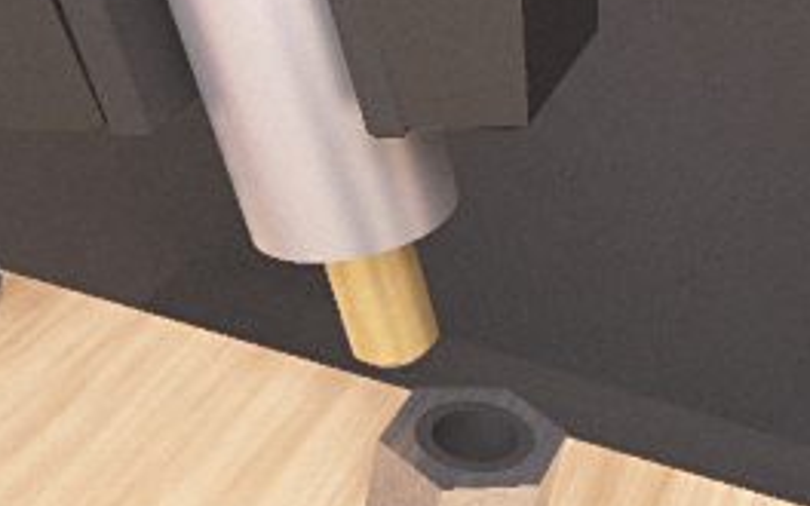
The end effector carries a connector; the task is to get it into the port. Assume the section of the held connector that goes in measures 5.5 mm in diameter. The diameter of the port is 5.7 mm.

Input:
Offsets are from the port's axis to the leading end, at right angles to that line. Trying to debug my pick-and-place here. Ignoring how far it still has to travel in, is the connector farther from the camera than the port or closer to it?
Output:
Farther
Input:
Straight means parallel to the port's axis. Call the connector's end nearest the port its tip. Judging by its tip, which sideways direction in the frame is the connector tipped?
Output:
Right
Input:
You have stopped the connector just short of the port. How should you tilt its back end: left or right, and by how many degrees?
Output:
Right, 22°
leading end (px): (399, 350)
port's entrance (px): (475, 436)
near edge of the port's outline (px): (471, 462)
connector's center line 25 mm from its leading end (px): (295, 11)
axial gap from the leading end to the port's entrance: 3.6 mm
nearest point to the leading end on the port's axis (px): (484, 396)
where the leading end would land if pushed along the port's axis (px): (391, 390)
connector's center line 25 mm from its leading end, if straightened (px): (461, 29)
